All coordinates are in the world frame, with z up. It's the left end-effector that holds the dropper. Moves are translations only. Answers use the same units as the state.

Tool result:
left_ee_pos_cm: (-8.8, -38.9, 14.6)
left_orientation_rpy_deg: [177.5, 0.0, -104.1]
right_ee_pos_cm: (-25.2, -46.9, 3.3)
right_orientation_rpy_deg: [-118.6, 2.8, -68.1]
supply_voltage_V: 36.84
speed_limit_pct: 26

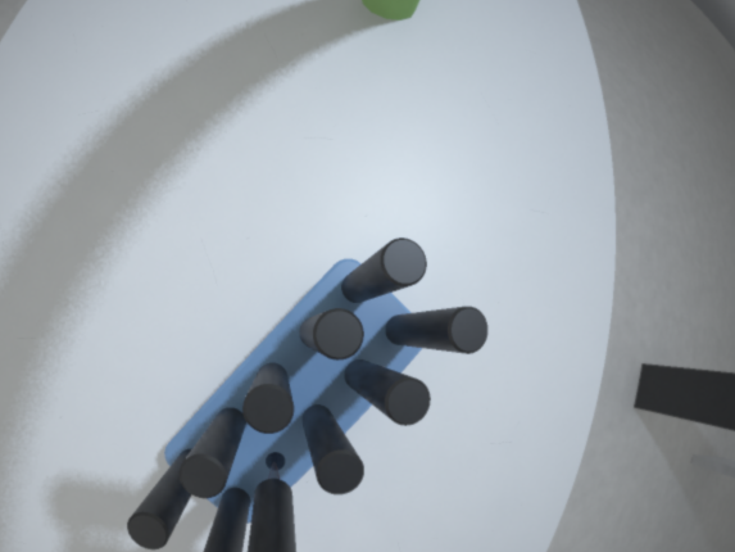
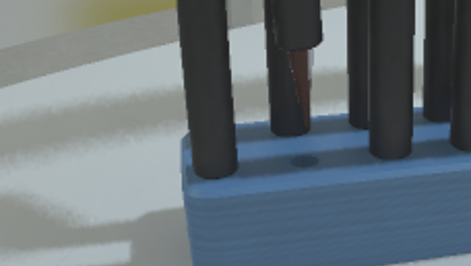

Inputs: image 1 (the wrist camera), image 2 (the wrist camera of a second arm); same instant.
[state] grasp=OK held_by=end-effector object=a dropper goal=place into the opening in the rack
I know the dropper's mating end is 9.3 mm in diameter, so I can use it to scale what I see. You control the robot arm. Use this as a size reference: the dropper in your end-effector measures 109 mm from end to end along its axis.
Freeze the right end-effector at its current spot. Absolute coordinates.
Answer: (-25.2, -46.9, 3.3)
